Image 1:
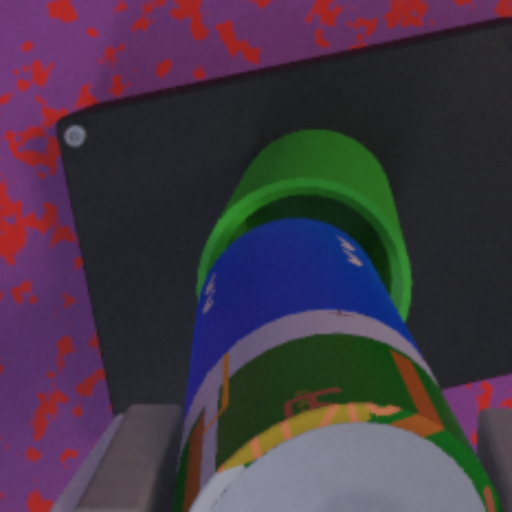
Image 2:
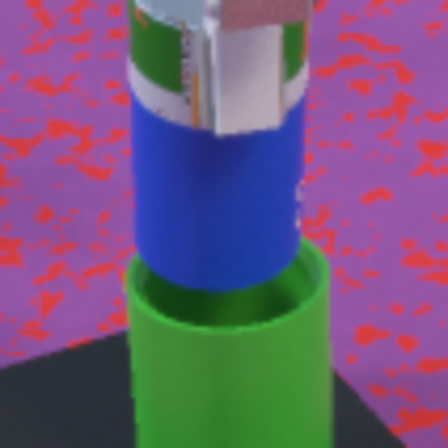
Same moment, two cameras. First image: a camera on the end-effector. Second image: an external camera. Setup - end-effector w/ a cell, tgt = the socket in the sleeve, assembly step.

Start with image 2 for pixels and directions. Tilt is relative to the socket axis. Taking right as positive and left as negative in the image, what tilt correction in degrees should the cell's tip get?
2.6°

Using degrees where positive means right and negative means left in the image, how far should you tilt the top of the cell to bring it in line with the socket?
-2.6°

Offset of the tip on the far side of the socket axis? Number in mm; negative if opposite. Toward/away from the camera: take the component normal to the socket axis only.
1.7

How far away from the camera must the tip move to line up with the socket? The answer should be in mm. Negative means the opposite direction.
-1.7

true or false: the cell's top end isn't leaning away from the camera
true

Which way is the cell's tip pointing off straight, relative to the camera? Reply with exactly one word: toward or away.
away
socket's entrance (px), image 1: [304, 285]
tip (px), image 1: [291, 311]
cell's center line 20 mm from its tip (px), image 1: [301, 367]
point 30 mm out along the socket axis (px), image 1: [293, 368]
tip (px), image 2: [217, 236]
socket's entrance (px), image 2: [227, 274]
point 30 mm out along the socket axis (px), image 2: [220, 144]
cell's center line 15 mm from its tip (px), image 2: [217, 177]
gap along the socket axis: 8.1 mm
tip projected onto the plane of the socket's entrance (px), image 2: [219, 270]
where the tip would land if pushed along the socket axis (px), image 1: [294, 292]

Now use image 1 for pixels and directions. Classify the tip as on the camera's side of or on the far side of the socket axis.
far side

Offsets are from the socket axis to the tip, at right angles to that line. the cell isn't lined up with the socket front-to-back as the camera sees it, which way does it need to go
forward, toward the camera

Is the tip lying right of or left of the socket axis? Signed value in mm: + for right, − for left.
-1.8

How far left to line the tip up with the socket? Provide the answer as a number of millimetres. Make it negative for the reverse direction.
-1.8
